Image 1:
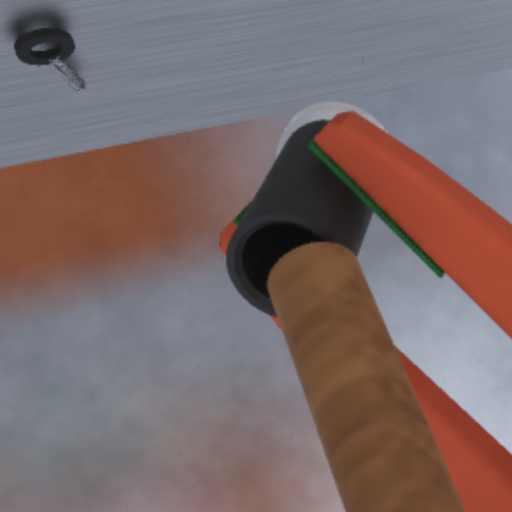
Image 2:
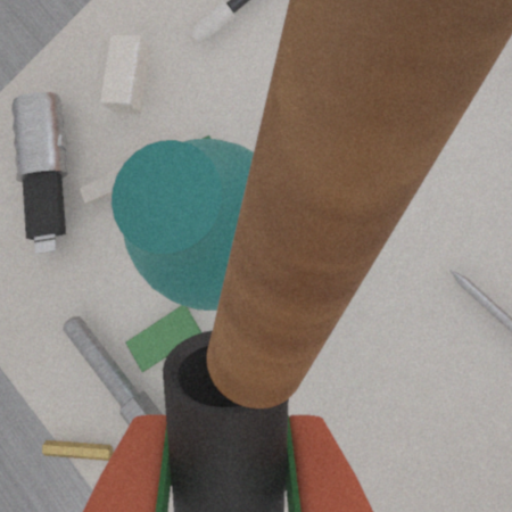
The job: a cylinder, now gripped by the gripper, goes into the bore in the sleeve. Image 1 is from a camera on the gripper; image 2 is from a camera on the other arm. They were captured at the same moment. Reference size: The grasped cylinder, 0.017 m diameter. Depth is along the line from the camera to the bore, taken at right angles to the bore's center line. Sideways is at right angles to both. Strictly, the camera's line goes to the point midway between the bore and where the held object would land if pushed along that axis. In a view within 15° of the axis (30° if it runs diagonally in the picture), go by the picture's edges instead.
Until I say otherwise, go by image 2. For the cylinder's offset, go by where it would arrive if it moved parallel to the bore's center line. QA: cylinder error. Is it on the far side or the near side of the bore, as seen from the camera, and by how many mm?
Near side, 3.0 mm

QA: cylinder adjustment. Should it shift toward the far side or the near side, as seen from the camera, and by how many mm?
Far side, 3.0 mm

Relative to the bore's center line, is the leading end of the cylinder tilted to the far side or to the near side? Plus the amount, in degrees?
Far side, 29°

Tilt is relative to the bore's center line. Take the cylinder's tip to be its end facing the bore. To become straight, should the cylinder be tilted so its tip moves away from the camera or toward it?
It should be tilted so its tip moves toward the camera.

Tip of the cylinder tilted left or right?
Left

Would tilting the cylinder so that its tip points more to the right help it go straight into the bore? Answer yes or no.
yes
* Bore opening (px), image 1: [286, 268]
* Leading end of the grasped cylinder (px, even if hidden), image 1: [312, 273]
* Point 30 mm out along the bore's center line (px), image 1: [244, 360]
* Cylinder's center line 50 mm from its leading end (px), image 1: [397, 491]
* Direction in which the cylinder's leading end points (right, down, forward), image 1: [-0.37, -0.74, 0.57]
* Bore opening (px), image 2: [226, 367]
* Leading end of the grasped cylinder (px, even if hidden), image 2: [255, 361]
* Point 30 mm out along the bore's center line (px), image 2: [222, 220]
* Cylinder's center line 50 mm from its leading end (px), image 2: [322, 196]
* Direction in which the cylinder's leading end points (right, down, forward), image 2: [-0.11, 0.53, 0.84]
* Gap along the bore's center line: 3.9 mm
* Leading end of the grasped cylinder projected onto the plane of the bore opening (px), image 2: [255, 379]
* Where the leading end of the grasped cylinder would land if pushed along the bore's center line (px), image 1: [317, 263]

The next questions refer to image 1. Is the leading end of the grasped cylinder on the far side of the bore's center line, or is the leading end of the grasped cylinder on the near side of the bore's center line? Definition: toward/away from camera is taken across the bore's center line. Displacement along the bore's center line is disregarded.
Near side

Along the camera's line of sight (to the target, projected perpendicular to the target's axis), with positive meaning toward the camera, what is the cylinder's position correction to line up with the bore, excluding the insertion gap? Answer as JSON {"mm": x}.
{"mm": -3.8}
